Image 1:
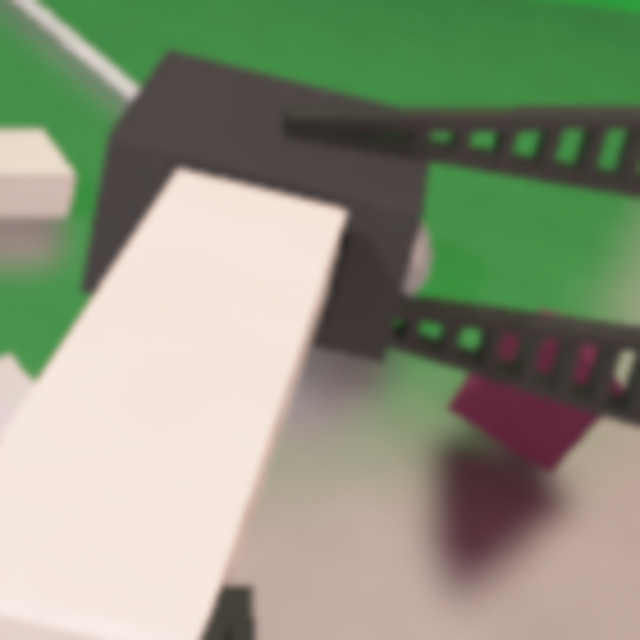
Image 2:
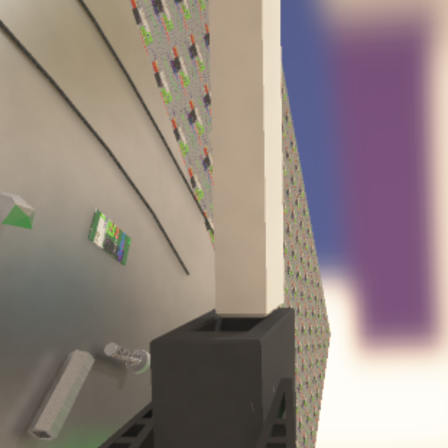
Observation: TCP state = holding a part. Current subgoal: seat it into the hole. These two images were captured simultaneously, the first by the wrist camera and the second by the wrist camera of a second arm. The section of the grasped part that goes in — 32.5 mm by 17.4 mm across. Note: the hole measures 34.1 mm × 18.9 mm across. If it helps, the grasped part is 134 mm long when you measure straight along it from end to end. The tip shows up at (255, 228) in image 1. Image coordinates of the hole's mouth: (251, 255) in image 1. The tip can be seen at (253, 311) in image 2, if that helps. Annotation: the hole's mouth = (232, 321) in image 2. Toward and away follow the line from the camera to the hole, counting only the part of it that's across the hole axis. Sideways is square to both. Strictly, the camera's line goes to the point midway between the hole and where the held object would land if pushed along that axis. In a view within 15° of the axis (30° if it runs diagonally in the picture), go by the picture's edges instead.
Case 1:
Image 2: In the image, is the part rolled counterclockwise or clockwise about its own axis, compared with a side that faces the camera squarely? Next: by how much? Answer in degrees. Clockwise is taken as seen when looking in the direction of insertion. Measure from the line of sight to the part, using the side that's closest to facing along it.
clockwise, 13.8 degrees
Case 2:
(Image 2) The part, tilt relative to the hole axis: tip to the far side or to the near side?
near side
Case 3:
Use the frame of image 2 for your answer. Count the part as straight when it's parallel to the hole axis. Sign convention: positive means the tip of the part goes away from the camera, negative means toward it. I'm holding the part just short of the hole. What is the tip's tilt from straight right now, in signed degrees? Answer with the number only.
-2.1
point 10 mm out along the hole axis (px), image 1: (243, 276)
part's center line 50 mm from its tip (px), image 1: (200, 343)
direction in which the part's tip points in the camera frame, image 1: [0.03, -0.38, 0.93]
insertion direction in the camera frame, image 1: [-0.01, -0.38, 0.92]
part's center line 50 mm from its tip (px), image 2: (250, 176)
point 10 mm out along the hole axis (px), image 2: (232, 294)
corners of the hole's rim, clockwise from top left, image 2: (190, 331), (222, 313), (268, 313), (246, 331)
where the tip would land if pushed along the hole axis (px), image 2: (253, 321)
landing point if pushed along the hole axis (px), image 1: (257, 221)
